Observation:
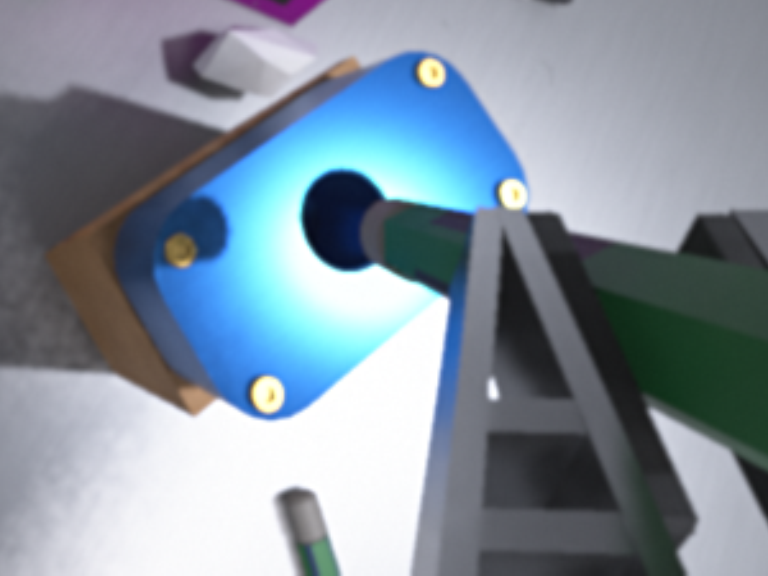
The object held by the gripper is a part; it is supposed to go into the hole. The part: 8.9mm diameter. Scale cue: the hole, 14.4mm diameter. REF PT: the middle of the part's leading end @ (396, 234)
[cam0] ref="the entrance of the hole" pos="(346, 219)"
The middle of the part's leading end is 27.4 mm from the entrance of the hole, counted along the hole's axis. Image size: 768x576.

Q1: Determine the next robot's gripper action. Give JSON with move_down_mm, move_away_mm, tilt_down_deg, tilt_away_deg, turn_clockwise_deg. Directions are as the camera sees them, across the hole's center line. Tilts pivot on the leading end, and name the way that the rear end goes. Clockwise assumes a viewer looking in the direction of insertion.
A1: {"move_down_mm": -2.0, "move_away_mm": 7.1, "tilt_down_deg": -5, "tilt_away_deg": 15, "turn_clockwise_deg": 0}
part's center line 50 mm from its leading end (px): (599, 308)
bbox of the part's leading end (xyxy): [367, 205, 425, 264]
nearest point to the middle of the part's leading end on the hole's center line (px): (447, 217)
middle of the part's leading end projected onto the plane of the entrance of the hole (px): (304, 233)
